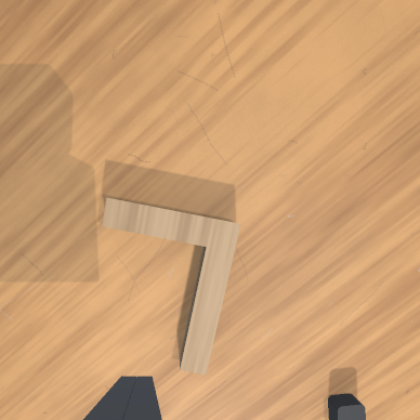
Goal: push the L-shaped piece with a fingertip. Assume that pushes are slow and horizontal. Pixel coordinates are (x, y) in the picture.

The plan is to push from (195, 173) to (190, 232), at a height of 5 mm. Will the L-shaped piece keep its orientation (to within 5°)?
Yes.
